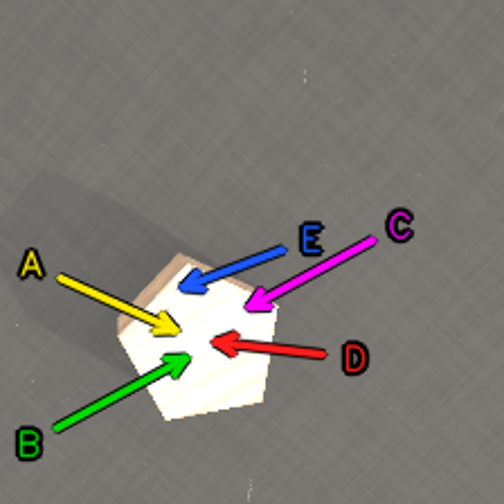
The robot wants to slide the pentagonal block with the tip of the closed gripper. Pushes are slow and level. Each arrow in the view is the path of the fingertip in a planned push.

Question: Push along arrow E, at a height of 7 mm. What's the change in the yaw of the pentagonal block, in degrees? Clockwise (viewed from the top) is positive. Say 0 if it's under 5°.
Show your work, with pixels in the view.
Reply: The push goes from (282, 249) to (183, 287).
In the view, it goes mostly left.
The center of mass is at (197, 336). Projected to the push's height, it's at (193, 329).
The push's line passes above the center of mass.
Pushing left, above the center of mass, turns it counterclockwise.
Answer: -26
